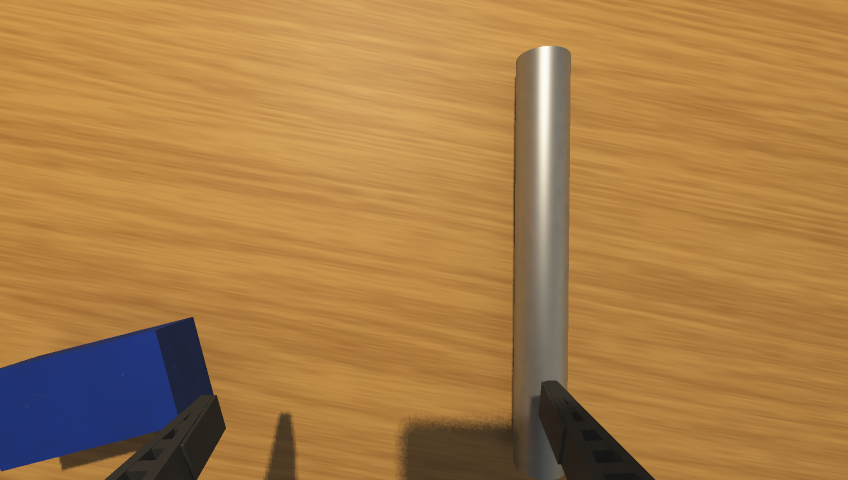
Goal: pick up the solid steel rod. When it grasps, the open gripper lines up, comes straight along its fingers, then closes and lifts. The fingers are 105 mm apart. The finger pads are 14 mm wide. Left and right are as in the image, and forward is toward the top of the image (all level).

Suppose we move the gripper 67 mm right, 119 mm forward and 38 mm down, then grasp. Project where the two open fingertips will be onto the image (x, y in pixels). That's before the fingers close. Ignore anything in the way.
(423, 92) and (664, 85)

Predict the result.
It swings in the fingers, since they grip too far from its center of mass.
